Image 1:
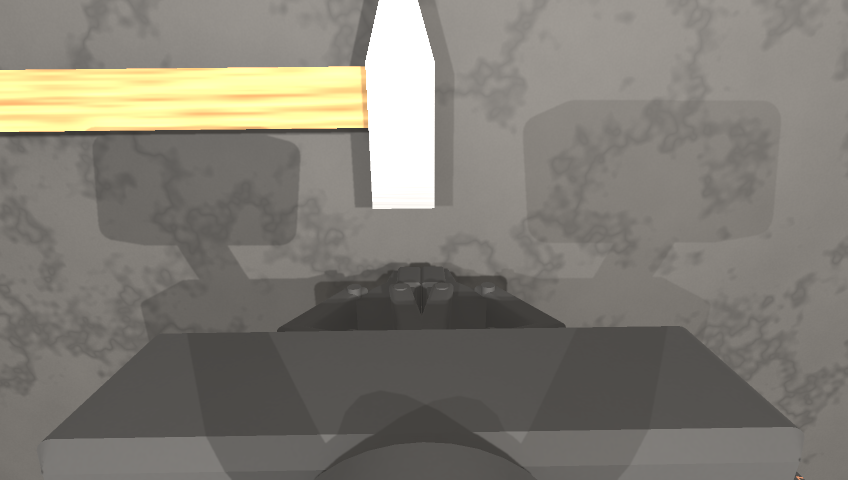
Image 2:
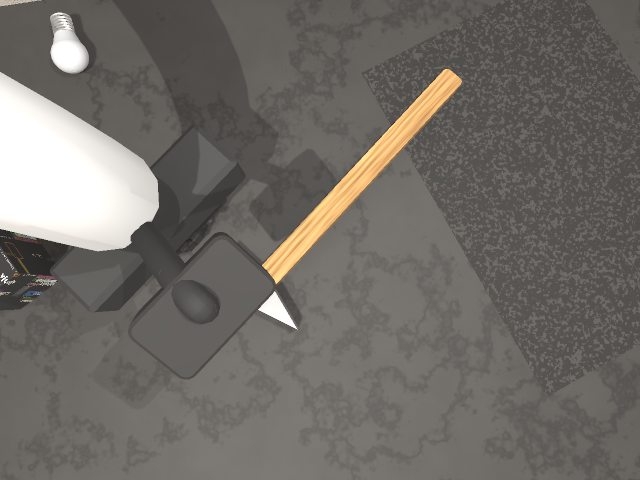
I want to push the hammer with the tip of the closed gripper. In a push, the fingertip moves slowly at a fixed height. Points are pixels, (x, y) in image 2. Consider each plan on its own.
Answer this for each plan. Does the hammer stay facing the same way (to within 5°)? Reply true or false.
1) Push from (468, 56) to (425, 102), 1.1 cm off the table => true
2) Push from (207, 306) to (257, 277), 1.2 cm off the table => true
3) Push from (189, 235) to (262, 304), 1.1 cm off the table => false
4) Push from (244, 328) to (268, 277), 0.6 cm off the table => true
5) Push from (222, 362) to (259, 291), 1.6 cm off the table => true
